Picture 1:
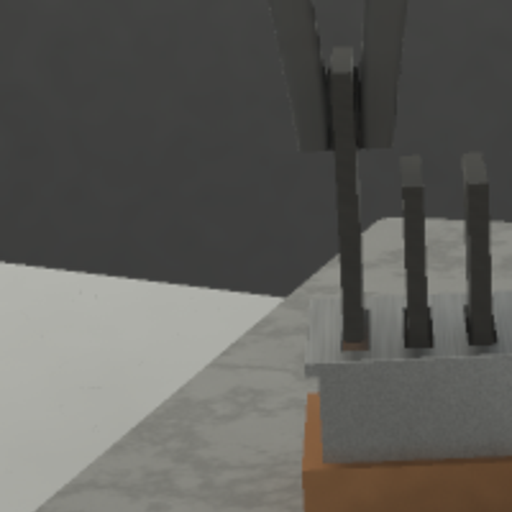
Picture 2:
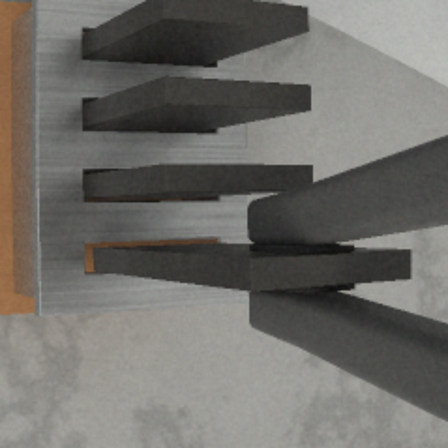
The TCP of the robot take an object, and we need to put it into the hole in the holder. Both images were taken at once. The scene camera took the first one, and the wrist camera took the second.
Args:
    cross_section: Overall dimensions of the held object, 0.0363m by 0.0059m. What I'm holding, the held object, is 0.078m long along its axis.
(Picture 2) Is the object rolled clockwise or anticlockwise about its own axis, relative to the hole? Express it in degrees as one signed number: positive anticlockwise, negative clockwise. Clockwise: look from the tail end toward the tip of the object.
0
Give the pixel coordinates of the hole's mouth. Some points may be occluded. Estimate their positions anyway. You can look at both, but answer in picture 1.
[355, 329]
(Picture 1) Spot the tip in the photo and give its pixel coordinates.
[354, 322]
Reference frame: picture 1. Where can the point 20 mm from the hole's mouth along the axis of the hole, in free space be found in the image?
[352, 263]
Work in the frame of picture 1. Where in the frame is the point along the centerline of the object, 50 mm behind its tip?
[346, 155]
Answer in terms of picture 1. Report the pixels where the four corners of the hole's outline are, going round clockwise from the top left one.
[343, 309], [368, 308], [368, 349], [341, 350]
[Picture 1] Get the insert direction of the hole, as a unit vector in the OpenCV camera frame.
[0.05, 0.96, 0.29]
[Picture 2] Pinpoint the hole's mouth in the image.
[154, 255]
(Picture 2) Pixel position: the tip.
[159, 256]
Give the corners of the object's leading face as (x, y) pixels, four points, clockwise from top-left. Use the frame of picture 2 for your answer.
[92, 247], [221, 243], [221, 265], [93, 270]
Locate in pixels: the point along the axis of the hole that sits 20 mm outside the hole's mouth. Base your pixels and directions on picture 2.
[189, 258]
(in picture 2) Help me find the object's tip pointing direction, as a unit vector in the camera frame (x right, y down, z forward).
[-0.46, 0.03, 0.89]
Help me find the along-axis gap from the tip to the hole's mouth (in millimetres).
2.0 mm
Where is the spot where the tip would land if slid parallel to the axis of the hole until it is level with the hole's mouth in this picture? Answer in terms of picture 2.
[155, 256]
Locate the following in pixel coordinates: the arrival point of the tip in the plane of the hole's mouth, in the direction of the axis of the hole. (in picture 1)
[354, 329]
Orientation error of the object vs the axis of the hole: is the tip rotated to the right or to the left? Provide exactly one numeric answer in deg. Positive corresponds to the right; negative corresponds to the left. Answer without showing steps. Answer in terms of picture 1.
0
